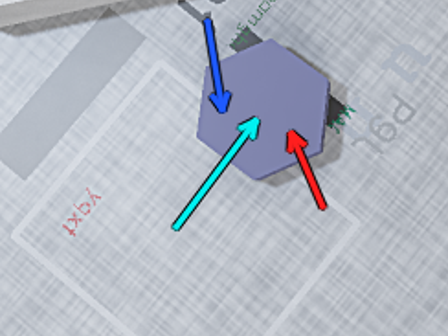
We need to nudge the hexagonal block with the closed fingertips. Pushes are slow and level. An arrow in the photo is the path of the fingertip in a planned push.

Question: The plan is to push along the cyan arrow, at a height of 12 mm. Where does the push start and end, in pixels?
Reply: From [175, 227] to [255, 120]

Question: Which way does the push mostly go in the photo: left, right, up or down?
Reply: up

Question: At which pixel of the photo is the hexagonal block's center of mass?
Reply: [264, 110]

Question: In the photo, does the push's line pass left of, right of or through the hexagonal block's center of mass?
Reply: Through it

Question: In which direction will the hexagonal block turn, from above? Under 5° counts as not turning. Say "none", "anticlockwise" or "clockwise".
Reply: none
